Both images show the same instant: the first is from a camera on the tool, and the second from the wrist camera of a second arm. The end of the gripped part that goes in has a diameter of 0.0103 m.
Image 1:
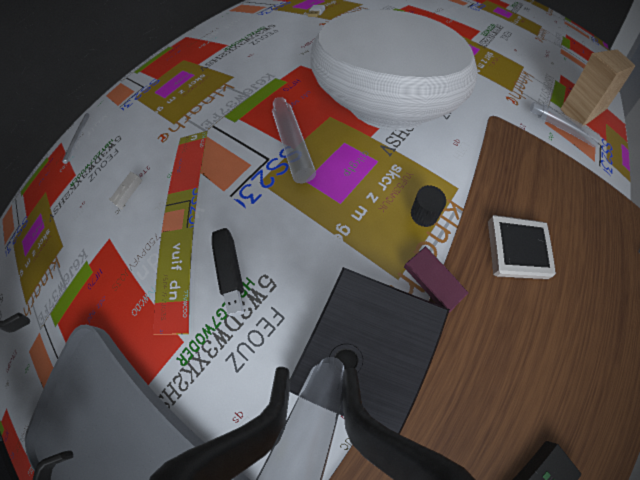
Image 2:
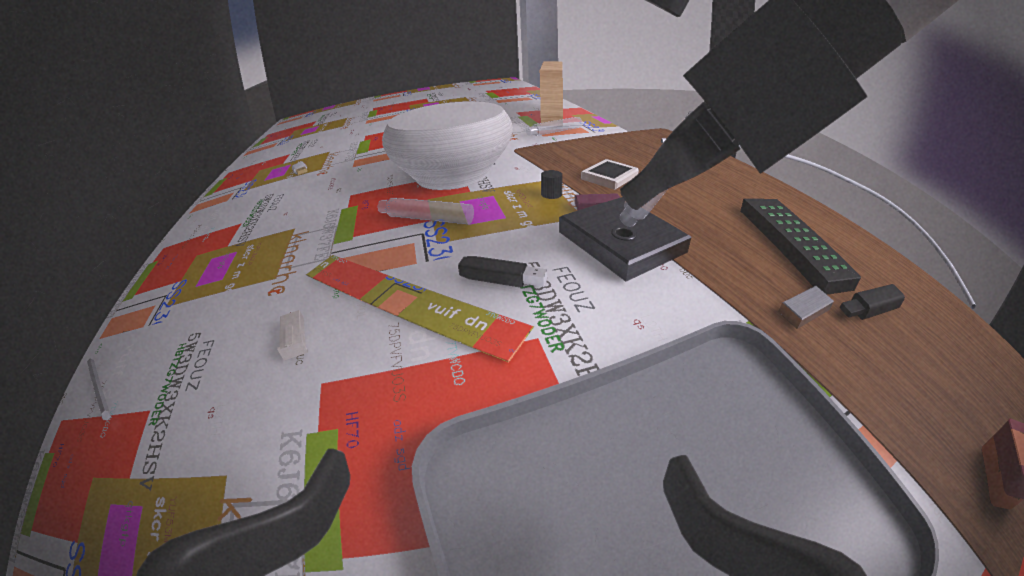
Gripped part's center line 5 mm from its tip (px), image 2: x=630, y=215
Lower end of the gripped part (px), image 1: x=331, y=367
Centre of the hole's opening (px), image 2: x=624, y=232
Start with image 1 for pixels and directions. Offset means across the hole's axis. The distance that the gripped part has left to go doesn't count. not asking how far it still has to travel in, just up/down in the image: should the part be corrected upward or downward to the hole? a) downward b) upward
b
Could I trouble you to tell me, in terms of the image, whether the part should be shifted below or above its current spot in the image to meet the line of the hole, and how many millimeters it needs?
Above, 2.7 mm
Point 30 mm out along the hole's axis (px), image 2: x=629, y=188
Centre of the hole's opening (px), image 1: x=345, y=360
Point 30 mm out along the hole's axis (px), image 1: x=346, y=360
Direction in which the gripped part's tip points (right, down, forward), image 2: [-0.26, 0.48, 0.84]
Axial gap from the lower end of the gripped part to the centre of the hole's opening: 12.1 mm
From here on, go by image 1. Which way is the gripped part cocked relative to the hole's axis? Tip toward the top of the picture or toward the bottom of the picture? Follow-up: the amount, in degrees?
27° up
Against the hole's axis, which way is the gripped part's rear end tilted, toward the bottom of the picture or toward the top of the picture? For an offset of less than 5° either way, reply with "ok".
Down
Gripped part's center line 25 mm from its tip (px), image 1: x=320, y=400
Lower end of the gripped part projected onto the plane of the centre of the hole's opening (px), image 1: x=332, y=366
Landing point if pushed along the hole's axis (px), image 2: x=624, y=237
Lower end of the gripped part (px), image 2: x=626, y=220
